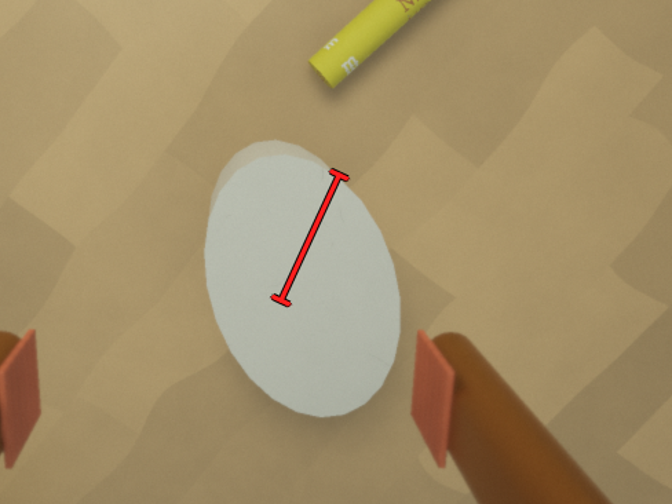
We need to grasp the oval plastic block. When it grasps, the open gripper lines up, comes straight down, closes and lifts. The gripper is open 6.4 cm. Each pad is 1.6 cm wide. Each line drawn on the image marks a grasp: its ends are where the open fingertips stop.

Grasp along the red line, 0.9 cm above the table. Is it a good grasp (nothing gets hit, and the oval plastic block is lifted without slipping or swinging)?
No.
